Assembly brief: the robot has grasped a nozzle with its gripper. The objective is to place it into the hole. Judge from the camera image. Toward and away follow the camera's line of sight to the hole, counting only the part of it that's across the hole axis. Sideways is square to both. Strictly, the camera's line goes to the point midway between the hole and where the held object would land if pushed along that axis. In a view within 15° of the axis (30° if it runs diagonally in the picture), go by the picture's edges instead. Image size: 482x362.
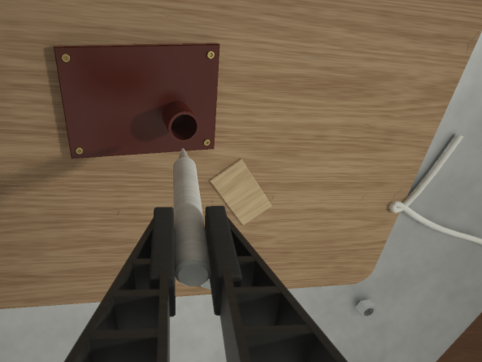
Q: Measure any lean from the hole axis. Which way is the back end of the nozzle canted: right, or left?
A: It's canted left.
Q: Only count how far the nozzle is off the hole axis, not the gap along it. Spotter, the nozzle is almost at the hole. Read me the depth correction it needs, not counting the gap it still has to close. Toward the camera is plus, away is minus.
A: +4 mm
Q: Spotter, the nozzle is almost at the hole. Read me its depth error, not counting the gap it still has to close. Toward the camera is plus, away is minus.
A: -4 mm
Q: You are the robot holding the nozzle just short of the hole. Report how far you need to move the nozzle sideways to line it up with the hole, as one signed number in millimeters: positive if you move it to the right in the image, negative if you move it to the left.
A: +6 mm
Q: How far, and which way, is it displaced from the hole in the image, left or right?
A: 6 mm left
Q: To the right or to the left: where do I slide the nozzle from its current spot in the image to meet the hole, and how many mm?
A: To the right, 6 mm
